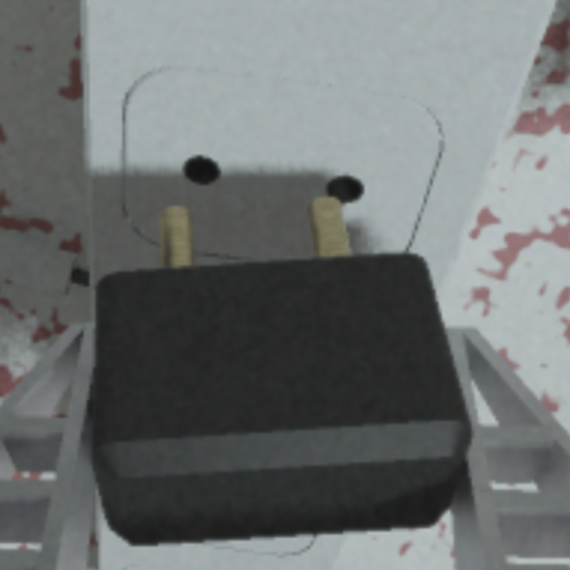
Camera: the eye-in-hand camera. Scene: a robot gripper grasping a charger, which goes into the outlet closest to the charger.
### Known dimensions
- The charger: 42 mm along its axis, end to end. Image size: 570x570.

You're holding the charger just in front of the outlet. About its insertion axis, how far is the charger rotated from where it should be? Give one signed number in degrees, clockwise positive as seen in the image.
-7°
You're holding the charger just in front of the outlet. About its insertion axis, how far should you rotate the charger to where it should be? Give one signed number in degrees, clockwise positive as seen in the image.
+7°
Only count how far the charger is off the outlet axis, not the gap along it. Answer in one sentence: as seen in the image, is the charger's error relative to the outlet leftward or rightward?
Its error is leftward.
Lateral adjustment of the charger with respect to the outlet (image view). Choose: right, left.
Right
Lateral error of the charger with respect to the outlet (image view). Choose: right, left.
Left
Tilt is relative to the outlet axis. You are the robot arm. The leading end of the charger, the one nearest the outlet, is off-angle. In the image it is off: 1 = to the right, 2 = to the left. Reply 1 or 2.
2
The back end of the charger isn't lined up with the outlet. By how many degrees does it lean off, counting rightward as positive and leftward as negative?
+10°
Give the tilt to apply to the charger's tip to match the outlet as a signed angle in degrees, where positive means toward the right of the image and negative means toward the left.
+10°
